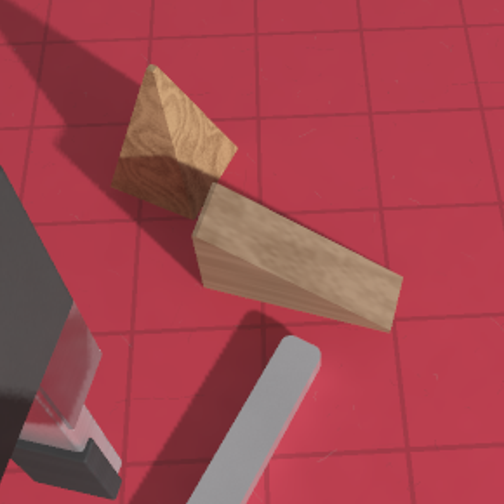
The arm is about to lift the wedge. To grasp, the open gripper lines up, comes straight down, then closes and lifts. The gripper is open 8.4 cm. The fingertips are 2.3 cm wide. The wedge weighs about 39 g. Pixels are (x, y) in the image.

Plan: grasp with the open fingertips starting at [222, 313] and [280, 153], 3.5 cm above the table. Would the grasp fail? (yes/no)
no
